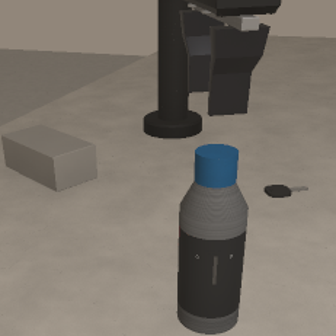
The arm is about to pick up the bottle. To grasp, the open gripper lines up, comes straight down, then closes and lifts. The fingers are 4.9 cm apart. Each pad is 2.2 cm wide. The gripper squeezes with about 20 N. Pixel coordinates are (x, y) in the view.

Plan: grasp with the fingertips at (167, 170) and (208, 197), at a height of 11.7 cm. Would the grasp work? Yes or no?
No
